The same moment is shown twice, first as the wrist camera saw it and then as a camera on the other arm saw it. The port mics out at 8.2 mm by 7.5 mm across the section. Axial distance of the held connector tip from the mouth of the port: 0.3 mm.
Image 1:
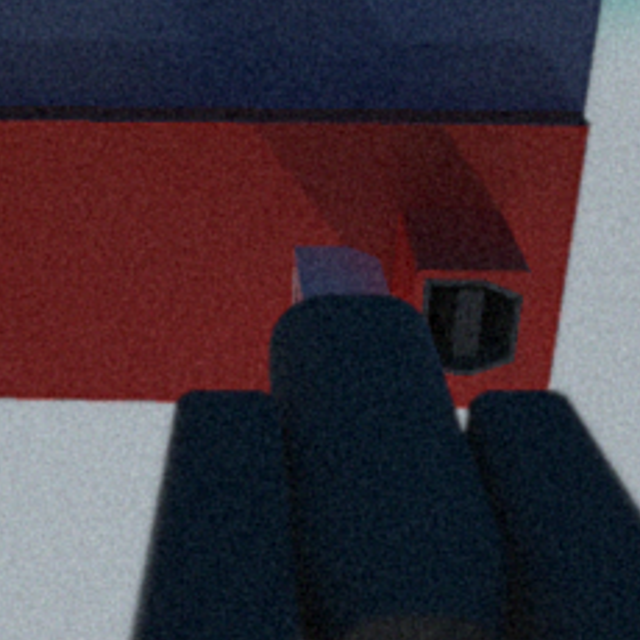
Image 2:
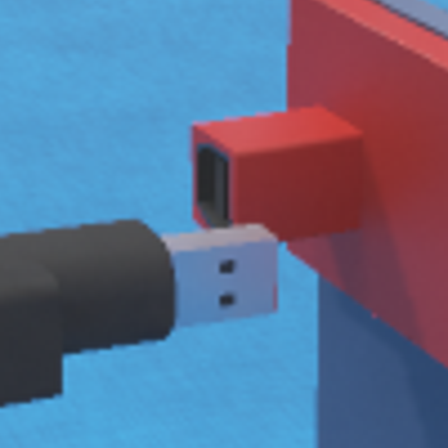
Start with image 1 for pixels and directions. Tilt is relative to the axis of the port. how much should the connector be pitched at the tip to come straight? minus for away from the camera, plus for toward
-2°
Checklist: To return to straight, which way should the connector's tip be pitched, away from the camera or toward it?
The tip should be pitched 2° away from the camera.
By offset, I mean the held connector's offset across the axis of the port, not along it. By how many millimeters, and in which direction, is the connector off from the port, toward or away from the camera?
7.2 mm toward the camera
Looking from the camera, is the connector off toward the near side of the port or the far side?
Near side
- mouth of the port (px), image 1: (469, 328)
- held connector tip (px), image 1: (334, 287)
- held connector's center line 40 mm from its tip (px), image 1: (395, 582)
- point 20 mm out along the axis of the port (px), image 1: (509, 447)
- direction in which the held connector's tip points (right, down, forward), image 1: [0.01, -0.50, 0.86]
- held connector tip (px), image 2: (263, 263)
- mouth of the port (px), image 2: (213, 187)
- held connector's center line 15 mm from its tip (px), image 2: (124, 282)
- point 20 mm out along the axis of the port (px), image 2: (32, 216)
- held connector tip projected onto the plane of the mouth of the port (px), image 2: (266, 262)
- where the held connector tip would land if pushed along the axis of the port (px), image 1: (333, 285)
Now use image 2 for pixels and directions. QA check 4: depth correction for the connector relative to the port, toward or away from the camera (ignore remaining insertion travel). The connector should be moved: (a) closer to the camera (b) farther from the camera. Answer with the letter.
b
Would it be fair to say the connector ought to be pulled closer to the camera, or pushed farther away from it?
pushed
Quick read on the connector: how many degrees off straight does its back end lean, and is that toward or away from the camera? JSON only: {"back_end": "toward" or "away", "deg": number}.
{"back_end": "away", "deg": 2}
